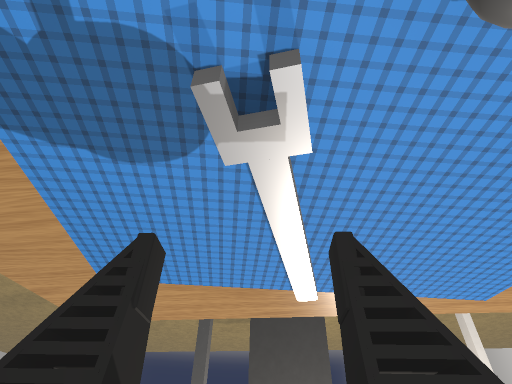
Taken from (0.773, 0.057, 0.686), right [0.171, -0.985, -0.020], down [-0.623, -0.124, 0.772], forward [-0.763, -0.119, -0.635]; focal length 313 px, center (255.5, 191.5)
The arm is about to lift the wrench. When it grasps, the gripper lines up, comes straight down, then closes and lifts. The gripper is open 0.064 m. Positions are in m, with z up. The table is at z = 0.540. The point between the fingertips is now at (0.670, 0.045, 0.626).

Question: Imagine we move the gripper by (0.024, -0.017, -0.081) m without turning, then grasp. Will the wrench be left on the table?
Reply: Yes
